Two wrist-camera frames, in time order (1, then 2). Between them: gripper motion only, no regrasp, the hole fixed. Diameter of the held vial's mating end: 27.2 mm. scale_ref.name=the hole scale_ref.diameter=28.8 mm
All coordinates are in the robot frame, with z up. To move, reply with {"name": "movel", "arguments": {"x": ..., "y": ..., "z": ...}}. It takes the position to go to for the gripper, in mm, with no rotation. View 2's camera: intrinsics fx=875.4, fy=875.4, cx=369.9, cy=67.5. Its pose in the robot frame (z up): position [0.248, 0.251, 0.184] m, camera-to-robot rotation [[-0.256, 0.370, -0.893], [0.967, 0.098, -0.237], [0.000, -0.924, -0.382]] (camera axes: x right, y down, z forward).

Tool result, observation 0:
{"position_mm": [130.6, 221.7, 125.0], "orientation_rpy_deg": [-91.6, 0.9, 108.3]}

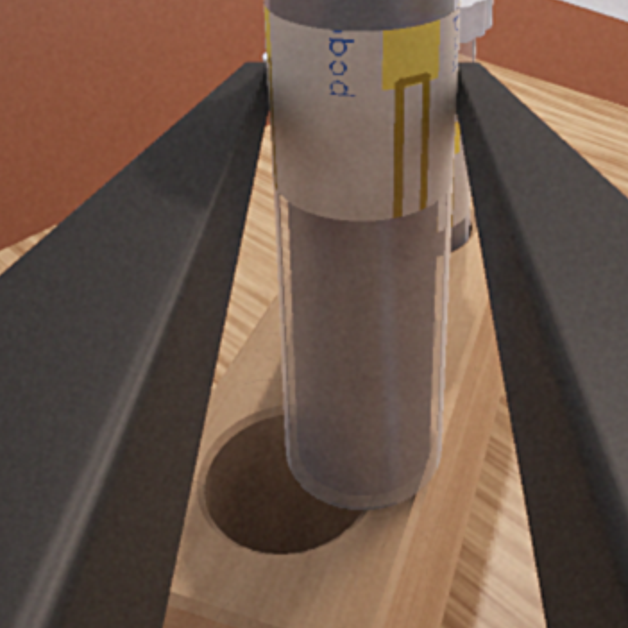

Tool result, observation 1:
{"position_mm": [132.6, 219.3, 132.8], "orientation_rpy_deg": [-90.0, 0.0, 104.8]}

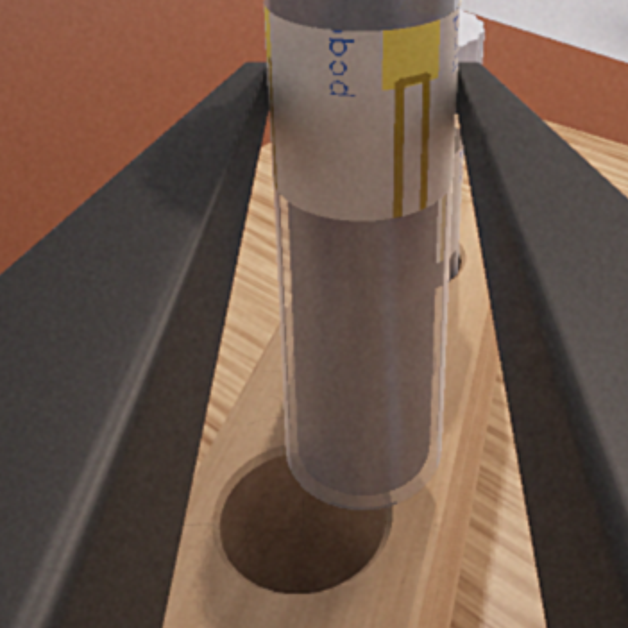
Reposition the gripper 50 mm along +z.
{"name": "movel", "arguments": {"x": 132.6, "y": 219.3, "z": 182.8}}

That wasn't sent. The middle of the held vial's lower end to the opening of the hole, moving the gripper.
{"name": "movel", "arguments": {"x": 141.1, "y": 210.7, "z": 124.5}}

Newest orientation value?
[-90.0, 0.0, 104.8]
